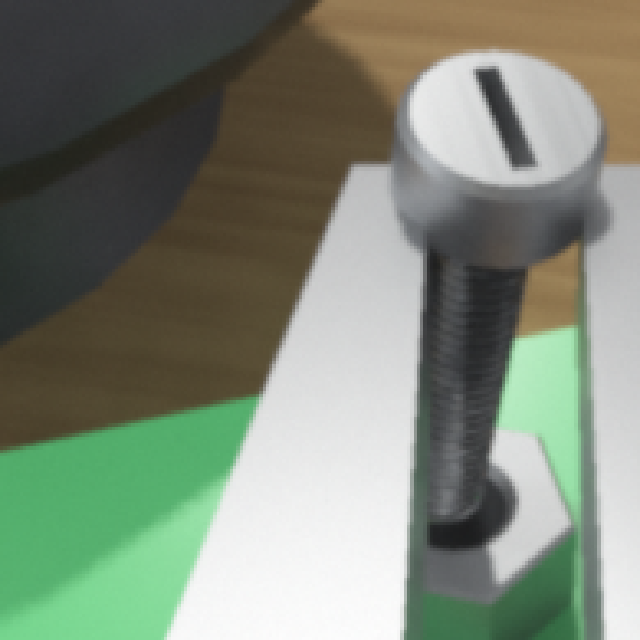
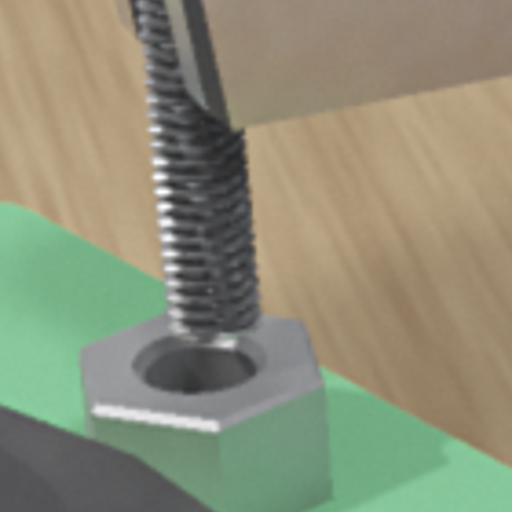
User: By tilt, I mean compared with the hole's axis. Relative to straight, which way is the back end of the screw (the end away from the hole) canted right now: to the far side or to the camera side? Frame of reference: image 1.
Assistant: Camera side
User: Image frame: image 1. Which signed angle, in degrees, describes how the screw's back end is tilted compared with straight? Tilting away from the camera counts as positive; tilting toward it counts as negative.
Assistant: -2°
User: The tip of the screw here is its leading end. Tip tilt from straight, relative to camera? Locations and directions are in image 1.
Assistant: 2° away from the camera.
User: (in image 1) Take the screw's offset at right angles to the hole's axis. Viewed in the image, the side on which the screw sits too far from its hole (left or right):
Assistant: Left
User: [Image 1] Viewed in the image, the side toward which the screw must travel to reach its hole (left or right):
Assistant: Right
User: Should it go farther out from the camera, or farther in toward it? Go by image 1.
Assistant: Farther out from the camera, 0.8 mm.
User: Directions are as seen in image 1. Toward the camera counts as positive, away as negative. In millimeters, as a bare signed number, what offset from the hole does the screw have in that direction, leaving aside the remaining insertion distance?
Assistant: 0.8
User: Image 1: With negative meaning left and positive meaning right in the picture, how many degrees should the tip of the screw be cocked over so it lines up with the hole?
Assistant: 7°
